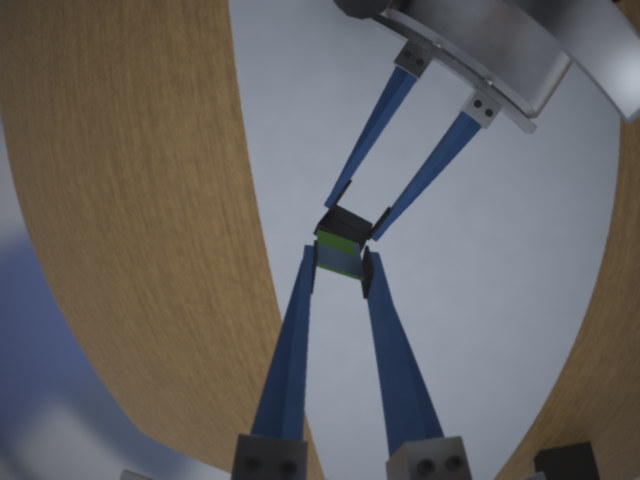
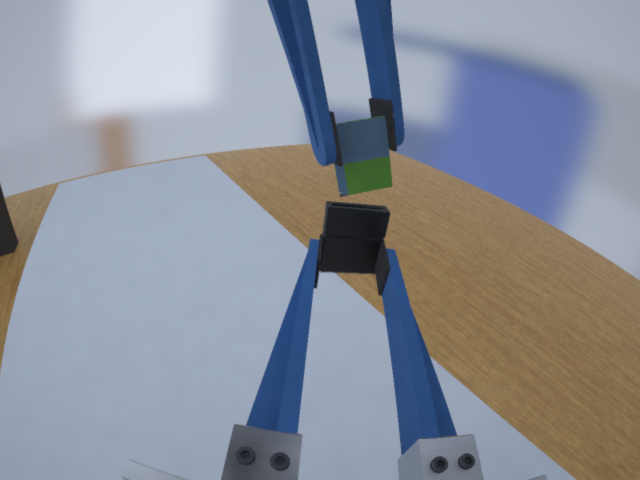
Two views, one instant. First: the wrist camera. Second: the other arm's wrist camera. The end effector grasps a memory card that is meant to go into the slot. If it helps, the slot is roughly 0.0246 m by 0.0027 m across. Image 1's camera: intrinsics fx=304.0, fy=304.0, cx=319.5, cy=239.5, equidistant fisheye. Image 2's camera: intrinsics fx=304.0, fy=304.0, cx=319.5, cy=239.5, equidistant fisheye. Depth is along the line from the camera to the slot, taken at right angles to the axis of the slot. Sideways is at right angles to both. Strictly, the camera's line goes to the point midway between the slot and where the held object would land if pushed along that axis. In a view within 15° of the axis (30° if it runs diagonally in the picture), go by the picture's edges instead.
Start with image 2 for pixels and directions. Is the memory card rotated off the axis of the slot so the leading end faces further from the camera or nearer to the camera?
further
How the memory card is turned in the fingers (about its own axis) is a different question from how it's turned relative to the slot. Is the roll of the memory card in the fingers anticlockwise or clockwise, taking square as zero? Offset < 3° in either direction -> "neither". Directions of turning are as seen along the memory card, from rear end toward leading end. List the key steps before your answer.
Across its leading end, its midline runs from (339, 196) to (391, 186)
Square in the fingers, that would run from (341, 198) to (389, 183)
So it's rolled about 15° clockwise
Answer: clockwise
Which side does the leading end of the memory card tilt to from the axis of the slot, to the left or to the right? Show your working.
Leading end at (366, 191)
30 mm back along its center line: (357, 125)
If it were straight, that would be at (376, 124)
The difference has a component of 19.3 px to the left
At about 2.43 px/mm, that's 19.3 / 2.43 = 7.9 mm
Its rear end leans asin(7.9 / 30) = 15° that way, so its leading end points to the right
Answer: right
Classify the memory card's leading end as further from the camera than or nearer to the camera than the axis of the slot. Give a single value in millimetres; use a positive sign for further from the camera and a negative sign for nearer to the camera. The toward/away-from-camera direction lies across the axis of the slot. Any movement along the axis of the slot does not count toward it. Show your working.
Image 2: leading end at (366, 191), slot at (358, 206)
Image 1: leading end at (338, 237), slot at (338, 240)
Let g be the gap along the axis, d the offset away from image 2's camera, and s the offset to the right in image 2
s ≈ 2.4 mm
In image 2 it looks 7.3 mm out along the axis: 0.94 g + 0.33 d = 7.3
In image 1 it looks -1.4 mm out along the axis: 0.51 g + 0.84 d - 0.18 s = -1.4
Solving: g = 10.4 mm, d = -7.5 mm
Answer: -7.5
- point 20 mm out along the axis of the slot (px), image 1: (328, 257)
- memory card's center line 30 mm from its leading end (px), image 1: (340, 270)
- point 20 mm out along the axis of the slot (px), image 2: (365, 165)
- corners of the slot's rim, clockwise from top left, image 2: (332, 203), (382, 207), (383, 209), (333, 205)
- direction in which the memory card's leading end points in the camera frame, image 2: [0.18, 0.83, 0.53]
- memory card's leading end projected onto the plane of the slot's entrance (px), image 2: (362, 212)
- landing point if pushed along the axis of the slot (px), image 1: (342, 230)
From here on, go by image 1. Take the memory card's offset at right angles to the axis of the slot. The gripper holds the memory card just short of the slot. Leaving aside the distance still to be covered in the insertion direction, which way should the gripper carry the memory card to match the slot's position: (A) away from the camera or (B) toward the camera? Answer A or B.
A
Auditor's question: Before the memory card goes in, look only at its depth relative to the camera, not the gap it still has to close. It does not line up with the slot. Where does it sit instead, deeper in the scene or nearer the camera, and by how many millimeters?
Nearer the camera, 7.8 mm
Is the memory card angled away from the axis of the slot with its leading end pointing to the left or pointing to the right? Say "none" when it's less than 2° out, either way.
left
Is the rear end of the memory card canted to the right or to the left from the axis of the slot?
right
